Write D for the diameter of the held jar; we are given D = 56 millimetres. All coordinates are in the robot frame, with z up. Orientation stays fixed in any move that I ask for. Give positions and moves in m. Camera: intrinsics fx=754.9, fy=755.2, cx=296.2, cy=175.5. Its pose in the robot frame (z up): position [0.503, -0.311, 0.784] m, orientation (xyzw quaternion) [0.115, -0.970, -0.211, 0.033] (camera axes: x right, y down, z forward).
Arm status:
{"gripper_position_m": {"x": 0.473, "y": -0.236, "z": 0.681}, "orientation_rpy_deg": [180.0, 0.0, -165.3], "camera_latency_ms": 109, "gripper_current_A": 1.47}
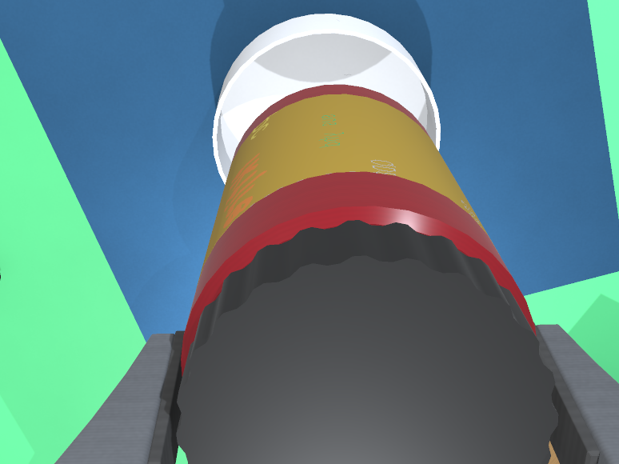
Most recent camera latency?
109 ms
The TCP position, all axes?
{"x": 0.473, "y": -0.236, "z": 0.681}
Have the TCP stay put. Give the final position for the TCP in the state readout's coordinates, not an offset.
{"x": 0.473, "y": -0.236, "z": 0.681}
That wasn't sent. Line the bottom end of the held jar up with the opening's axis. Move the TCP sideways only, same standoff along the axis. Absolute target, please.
{"x": 0.474, "y": -0.238, "z": 0.681}
